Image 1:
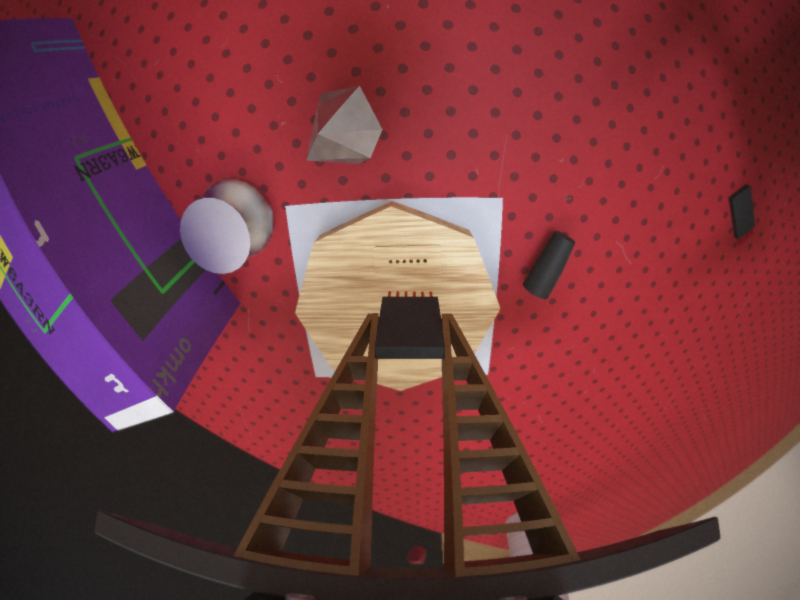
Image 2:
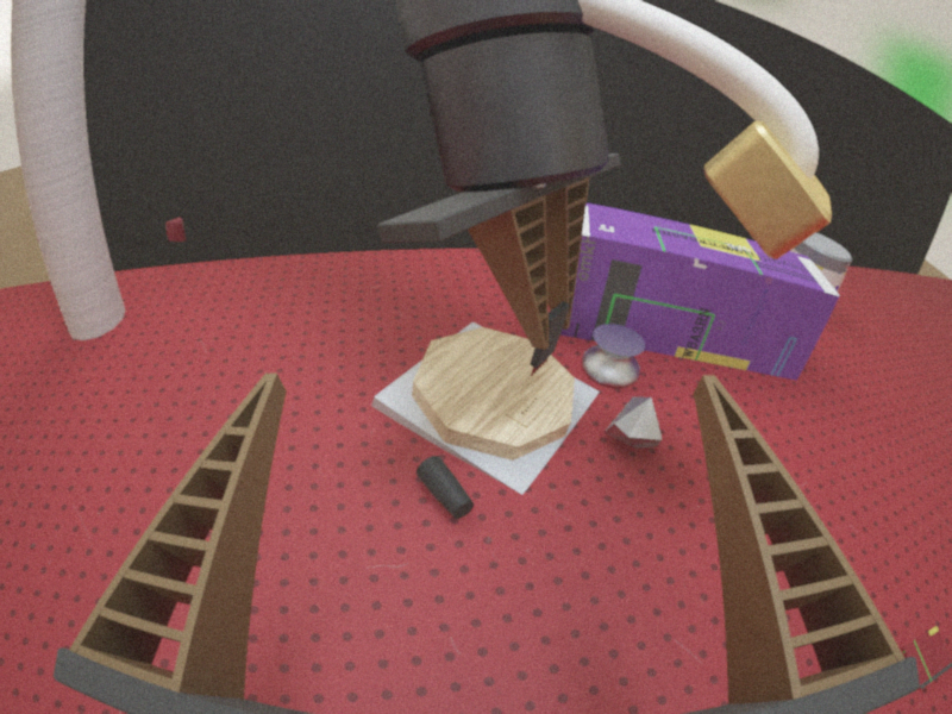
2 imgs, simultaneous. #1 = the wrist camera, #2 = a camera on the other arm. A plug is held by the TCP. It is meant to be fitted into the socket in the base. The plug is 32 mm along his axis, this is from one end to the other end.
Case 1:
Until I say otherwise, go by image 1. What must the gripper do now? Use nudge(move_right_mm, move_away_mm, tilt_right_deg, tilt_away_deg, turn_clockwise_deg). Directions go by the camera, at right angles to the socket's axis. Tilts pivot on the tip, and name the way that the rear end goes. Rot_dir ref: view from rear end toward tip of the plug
nudge(-0.9, -1.1, 0, 0, -2)
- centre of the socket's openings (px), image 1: [407, 261]
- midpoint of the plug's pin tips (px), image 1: [410, 292]
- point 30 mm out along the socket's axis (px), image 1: [407, 298]
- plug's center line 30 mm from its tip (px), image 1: [409, 348]
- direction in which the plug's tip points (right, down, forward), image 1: [0.03, -0.46, 0.89]
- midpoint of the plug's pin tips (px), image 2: [538, 368]
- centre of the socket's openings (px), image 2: [529, 405]
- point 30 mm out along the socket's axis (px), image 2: [545, 358]
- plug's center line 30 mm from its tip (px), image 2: [556, 314]
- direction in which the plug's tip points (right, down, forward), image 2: [-0.16, 0.75, 0.65]
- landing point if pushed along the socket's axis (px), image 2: [526, 405]
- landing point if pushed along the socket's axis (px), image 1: [410, 264]
